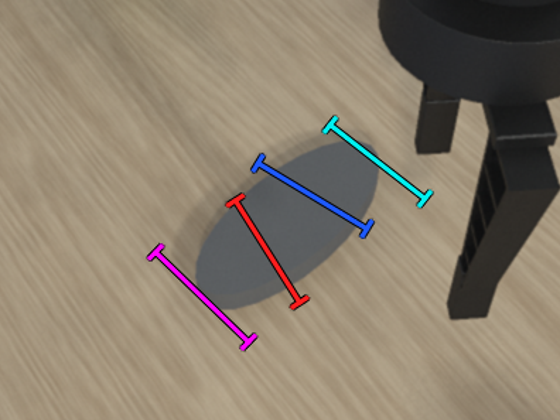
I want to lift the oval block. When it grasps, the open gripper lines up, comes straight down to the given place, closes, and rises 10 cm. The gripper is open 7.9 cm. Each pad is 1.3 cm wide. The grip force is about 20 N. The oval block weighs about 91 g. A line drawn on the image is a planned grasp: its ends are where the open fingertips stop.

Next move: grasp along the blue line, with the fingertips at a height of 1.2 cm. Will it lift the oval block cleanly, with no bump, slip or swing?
Yes
